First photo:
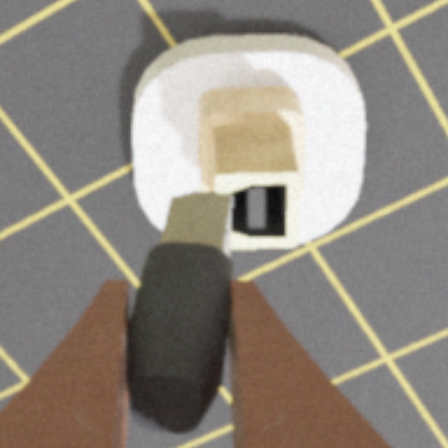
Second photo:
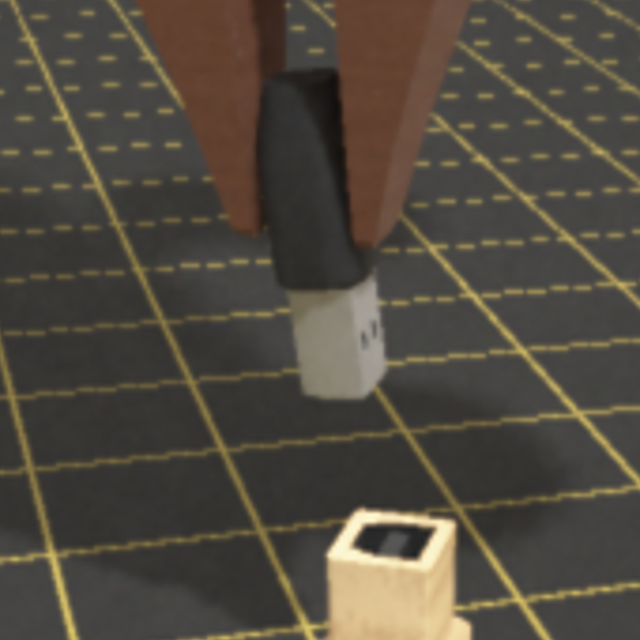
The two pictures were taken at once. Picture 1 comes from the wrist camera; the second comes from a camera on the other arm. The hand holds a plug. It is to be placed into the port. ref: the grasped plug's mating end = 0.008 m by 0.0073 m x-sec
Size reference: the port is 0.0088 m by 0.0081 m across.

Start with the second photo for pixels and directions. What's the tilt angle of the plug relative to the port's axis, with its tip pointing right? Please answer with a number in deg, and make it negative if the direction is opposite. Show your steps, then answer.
Tip at (343, 386)
30 mm back along its center line: (303, 97)
If it were straight, that would be at (338, 99)
The difference has a component of 34.6 px left
At about 10.13 px/mm, that's 34.6 / 10.13 = 3.4 mm
Its rear end leans asin(3.4 / 30) = 7° that way, so its tip points right
So: 7
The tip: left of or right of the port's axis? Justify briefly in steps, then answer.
Tip at (343, 386), port at (392, 539)
Gap along the axis ≈ 13.3 mm
Pushed straight in, it lands at (346, 499)
Its miss has a component of 45.8 px left
Scale that way ≈ 9.17 px/mm
Offset = 45.8 / 9.17 = 5.0 mm
So: left
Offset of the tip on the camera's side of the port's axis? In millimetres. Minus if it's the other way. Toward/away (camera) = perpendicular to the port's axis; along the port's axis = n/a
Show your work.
The second photo: tip at (343, 386), port at (392, 539)
The first photo: tip at (200, 217), port at (257, 211)
Let g be the gap along the axis, d the offset away from the second photo's camera, and s the offset to the right in the second photo
s ≈ -5.0 mm
In the second photo it looks 16.4 mm out along the axis: 0.9 g + 0.44 d + 0.01 s = 16.4
In the first photo it looks 0.1 mm out along the axis: 0.57 g - 0.81 d - 0.15 s = 0.1
Solving: g = 13.3 mm, d = 10.2 mm
So: -10.2
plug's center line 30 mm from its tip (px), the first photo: (168, 390)
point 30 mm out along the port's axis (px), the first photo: (273, 363)
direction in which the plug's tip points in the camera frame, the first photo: [0.12, -0.52, 0.84]
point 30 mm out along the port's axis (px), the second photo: (390, 264)
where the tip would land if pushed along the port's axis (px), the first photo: (199, 159)
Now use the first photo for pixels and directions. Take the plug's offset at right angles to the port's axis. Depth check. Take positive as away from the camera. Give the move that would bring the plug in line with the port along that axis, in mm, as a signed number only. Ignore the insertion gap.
+8.8
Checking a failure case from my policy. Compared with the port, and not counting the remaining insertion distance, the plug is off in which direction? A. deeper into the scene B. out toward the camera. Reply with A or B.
B
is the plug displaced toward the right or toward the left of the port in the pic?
toward the left
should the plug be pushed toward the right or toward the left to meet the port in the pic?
toward the right
